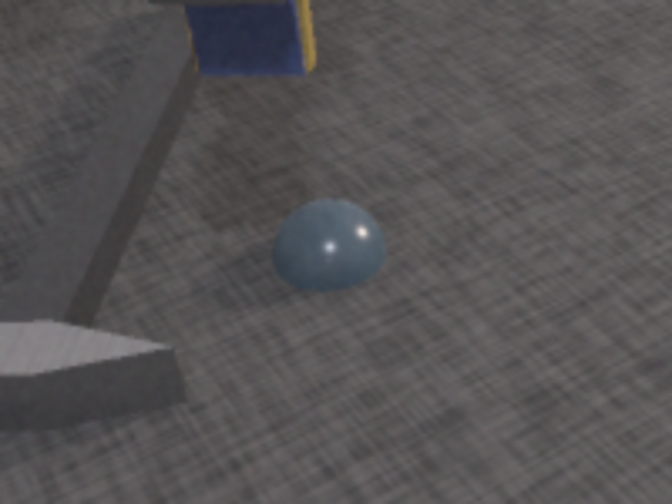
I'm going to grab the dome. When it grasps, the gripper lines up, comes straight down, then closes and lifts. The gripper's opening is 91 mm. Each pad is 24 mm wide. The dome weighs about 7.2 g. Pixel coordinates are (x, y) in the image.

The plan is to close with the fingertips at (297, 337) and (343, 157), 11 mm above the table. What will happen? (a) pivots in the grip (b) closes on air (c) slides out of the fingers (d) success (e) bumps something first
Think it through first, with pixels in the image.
Way in: clear.
The fingers overlap it by 7 mm from their tips.
They meet a corner or a slope.
That's too steep for friction to hold.
Answer: c
